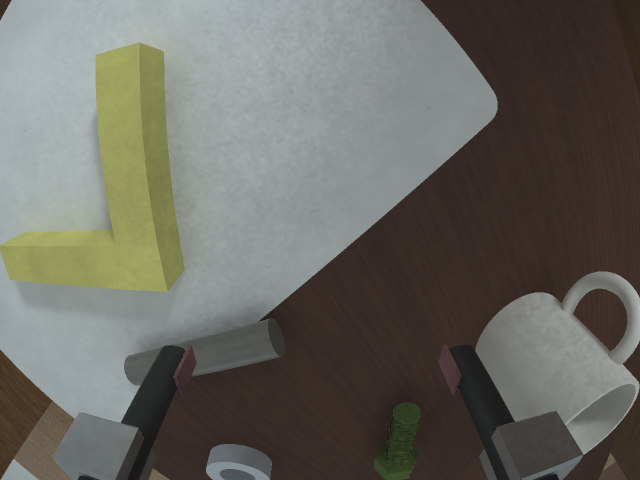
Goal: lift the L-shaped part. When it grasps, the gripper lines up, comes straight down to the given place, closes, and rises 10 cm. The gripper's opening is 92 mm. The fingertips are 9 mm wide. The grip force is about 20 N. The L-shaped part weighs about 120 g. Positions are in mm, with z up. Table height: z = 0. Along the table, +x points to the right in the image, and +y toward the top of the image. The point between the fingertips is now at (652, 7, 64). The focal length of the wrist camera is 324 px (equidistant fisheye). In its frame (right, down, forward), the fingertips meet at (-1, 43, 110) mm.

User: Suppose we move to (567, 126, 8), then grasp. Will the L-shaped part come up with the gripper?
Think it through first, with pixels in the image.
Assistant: Open fingertips: (69, 72) and (228, 38)
Their height above the table: 8 mm
Way in: clear.
The fingers overlap it by 17 mm from their tips.
Width at the pads: 24 mm
Once gripped, the pads press on it head-on.
Weight: about 120 g
Center of mass: (95, 217), 85 mm horizontally from the middle of where it's gripped
The pads can hold that.
Answer: Yes
